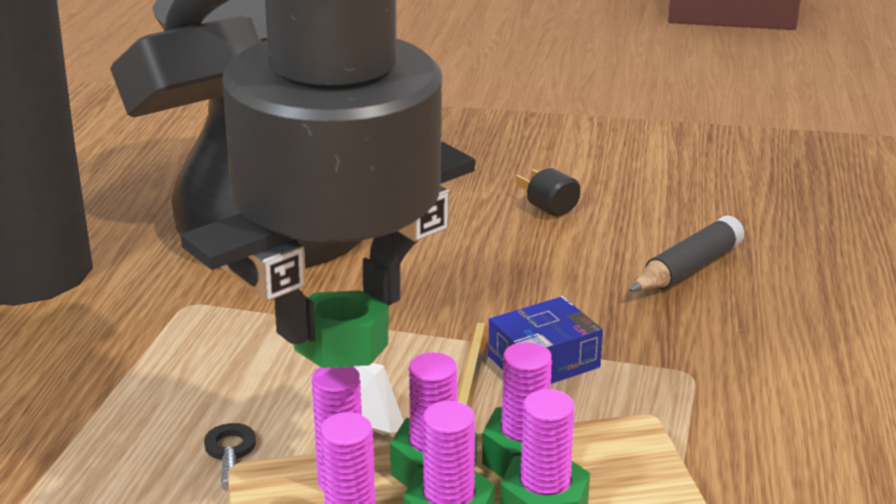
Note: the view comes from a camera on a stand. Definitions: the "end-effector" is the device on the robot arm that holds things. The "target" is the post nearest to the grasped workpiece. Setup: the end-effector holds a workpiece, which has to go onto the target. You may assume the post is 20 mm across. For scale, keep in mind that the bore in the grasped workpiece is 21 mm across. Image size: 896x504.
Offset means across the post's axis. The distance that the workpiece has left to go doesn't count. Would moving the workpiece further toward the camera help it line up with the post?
No
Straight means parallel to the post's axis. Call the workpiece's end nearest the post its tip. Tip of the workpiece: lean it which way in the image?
Right
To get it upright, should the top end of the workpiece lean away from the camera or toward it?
toward
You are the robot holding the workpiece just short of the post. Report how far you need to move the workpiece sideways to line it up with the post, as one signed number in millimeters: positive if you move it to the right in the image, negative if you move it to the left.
-2.7 mm
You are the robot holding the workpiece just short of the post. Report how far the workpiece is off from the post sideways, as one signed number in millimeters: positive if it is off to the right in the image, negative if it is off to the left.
+2.7 mm
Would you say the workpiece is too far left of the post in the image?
No
